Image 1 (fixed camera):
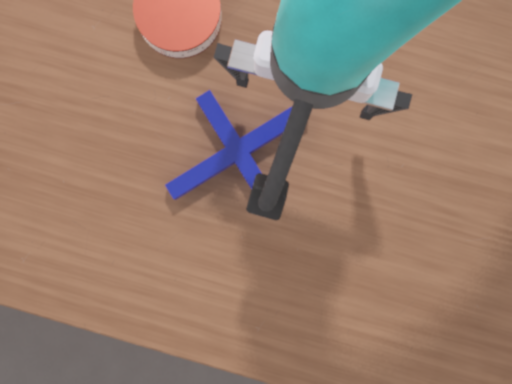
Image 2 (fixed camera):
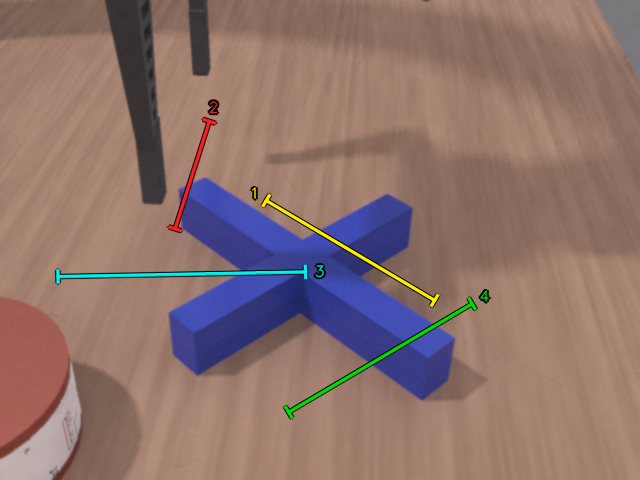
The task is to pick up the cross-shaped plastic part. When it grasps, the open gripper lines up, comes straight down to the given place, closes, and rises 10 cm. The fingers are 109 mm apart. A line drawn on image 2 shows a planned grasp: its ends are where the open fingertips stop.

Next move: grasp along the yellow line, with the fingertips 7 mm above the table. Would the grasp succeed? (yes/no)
yes
